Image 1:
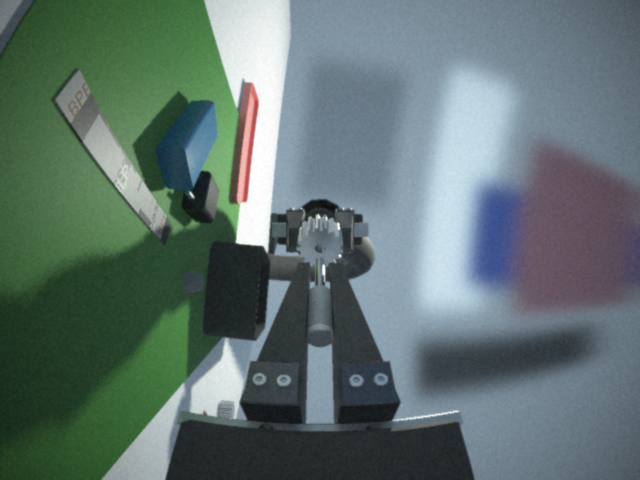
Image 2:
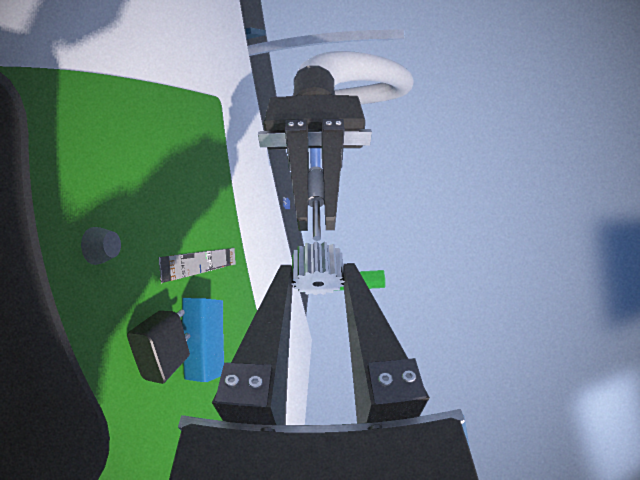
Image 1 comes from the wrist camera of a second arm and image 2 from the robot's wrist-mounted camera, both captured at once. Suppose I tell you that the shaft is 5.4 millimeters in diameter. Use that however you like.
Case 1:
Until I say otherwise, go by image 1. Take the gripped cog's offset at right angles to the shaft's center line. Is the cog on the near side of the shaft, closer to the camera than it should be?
Yes
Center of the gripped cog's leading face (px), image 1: (320, 248)
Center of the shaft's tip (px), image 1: (319, 260)
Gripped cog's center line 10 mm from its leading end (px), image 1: (320, 240)
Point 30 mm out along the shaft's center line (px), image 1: (319, 237)
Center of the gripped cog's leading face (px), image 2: (317, 255)
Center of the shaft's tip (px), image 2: (316, 238)
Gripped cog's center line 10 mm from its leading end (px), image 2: (317, 269)
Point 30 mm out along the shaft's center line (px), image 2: (317, 279)
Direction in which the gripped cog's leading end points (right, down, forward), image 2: [-0.03, -0.81, 0.58]
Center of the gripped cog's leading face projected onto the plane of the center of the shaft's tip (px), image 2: (316, 239)
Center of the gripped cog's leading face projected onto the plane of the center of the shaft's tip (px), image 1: (320, 258)
